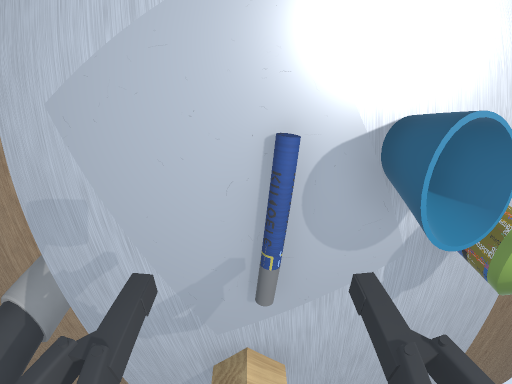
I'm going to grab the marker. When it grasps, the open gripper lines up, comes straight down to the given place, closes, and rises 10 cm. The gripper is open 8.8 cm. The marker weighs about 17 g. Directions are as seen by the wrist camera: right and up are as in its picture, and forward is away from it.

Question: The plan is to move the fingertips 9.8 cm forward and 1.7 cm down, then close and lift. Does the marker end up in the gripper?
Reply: Yes
